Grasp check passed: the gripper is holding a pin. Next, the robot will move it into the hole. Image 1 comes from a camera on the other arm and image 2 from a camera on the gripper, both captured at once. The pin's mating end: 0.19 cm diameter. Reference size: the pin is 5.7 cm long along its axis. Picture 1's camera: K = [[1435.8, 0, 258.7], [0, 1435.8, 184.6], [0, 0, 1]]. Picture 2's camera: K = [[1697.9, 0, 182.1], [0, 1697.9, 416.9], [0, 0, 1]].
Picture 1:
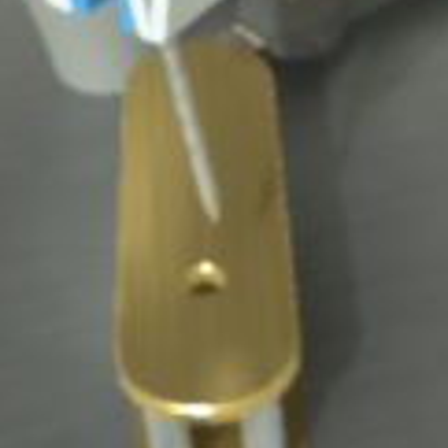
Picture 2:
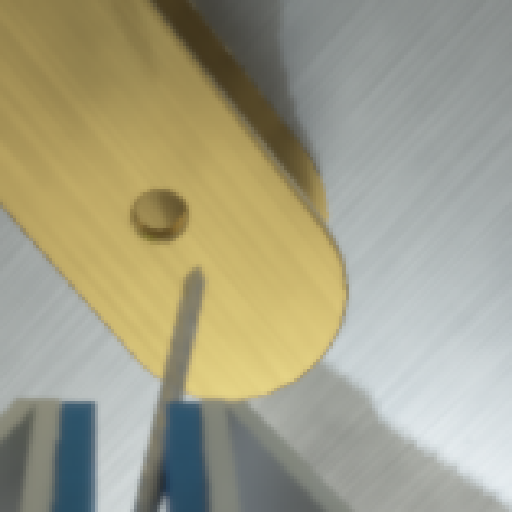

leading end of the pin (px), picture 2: [198, 266]
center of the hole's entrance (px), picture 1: [203, 280]
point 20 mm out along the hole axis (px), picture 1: [188, 158]

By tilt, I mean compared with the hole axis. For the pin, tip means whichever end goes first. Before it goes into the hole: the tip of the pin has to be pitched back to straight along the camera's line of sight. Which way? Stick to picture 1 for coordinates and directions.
Away from the lens
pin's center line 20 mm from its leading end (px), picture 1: [180, 85]
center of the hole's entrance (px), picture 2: [159, 216]
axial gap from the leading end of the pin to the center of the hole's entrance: 11.5 mm
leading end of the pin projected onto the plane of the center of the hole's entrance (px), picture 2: [194, 216]
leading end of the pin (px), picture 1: [215, 220]
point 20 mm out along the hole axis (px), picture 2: [163, 308]
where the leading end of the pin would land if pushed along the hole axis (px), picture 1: [223, 289]

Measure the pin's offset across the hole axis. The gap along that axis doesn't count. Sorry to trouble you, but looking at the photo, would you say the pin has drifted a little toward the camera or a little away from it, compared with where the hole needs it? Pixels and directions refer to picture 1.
toward
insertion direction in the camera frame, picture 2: [-0.02, -0.48, 0.88]

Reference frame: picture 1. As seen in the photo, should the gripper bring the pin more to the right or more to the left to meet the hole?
It should bring it more to the left.

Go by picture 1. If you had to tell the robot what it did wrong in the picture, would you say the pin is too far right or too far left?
I'd say it's too far right.

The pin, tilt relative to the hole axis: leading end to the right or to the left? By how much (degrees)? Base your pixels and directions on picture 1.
right, 7°

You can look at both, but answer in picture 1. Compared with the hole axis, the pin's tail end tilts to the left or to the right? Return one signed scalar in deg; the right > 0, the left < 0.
-7
